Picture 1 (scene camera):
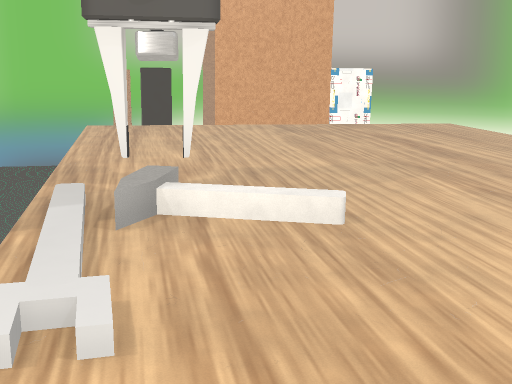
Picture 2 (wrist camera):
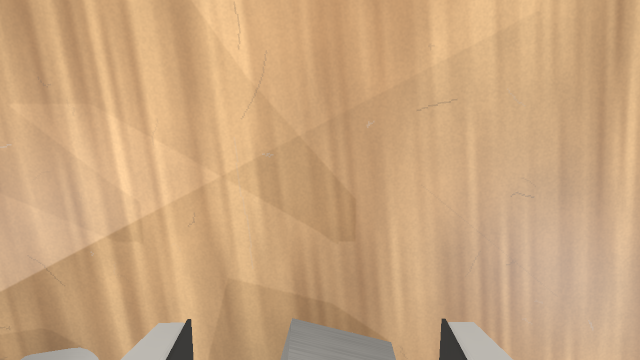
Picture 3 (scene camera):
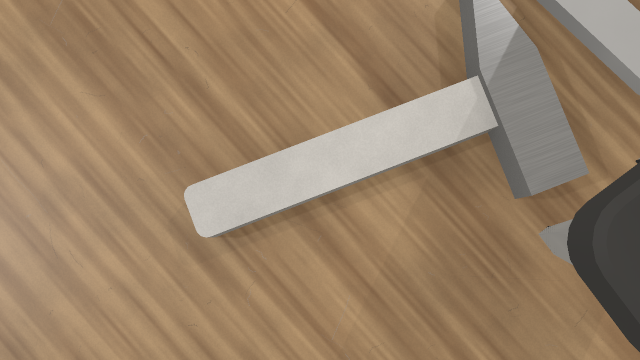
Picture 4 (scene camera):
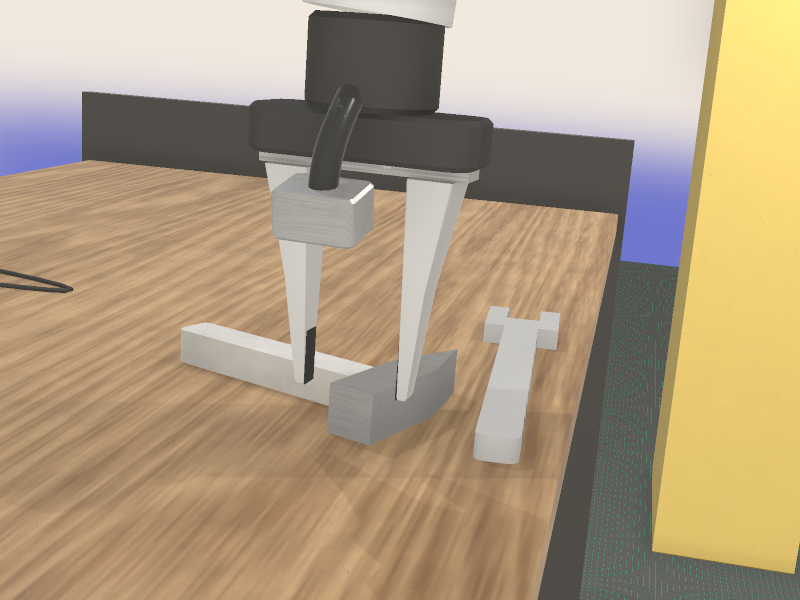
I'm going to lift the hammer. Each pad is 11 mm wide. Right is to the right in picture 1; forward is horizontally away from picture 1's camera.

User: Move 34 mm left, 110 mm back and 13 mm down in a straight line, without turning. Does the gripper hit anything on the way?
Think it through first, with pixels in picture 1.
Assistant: Path of the gripper's tip: [156, 157] to [86, 196]
Height above the table: 34 mm to 22 mm
After 51 mm, a finger hits the hammer at [159, 173].
Answer: Yes.
